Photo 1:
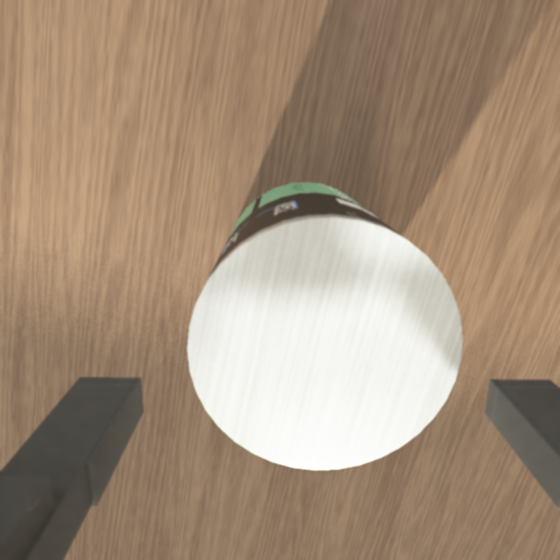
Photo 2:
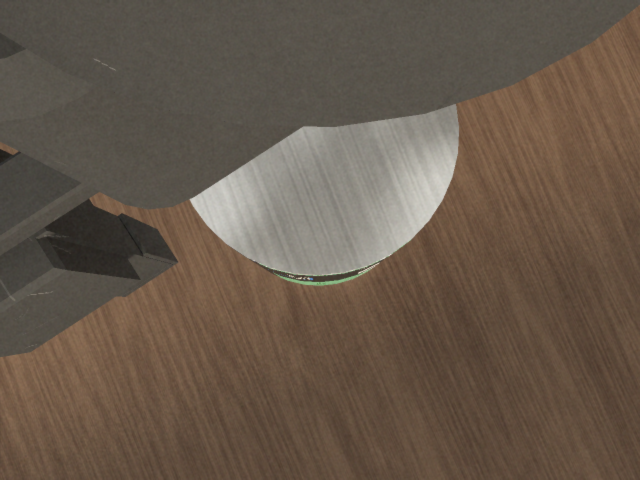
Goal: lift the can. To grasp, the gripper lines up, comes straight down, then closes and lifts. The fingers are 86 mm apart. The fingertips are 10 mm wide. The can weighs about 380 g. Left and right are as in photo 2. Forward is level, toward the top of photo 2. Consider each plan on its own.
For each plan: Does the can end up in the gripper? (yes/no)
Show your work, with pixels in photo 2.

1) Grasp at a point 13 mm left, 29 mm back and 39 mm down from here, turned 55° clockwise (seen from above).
Open fingertips: (138, 220) and (412, 330)
Their height above the table: 82 mm
Way in: clear.
The fingers overlap it by 28 mm from their tips.
They only catch its edge, so the first finger pushes it aside.
Answer: no

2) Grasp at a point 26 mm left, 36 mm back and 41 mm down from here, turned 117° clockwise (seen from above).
Open fingertips: (214, 153) and (246, 445)
Their height above the table: 80 mm
Way in: a finger hits the can at (215, 127).
Answer: no
